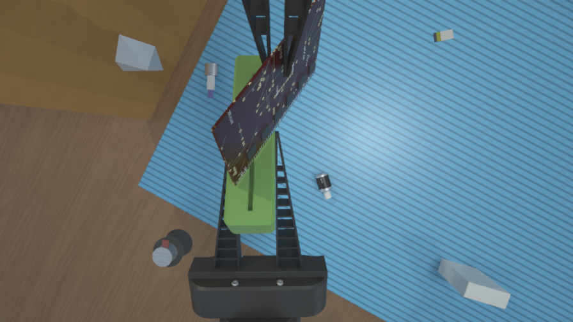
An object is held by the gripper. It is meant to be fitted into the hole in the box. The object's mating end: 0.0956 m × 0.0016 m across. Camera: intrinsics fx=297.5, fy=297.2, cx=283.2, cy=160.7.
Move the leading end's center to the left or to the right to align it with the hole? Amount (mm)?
16.2 mm left
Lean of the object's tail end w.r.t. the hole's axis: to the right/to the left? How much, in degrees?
0°
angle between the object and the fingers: 0°
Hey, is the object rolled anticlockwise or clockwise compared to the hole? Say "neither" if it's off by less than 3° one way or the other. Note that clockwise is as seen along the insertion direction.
clockwise
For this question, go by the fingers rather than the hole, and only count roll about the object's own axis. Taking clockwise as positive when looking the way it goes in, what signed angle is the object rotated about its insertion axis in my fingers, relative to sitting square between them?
31°
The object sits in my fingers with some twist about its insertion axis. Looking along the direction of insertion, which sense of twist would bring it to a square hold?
Counterclockwise
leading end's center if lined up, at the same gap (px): (252, 133)
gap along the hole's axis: 2.2 mm
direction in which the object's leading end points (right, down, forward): [-0.01, 0.42, 0.91]
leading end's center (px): (277, 123)
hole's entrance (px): (252, 134)
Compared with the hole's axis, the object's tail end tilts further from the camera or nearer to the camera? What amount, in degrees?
0°
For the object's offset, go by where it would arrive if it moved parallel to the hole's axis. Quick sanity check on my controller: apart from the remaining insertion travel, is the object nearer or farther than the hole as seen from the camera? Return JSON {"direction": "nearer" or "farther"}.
{"direction": "farther"}
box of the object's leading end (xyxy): [236, 74, 312, 182]
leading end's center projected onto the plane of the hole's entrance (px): (277, 125)
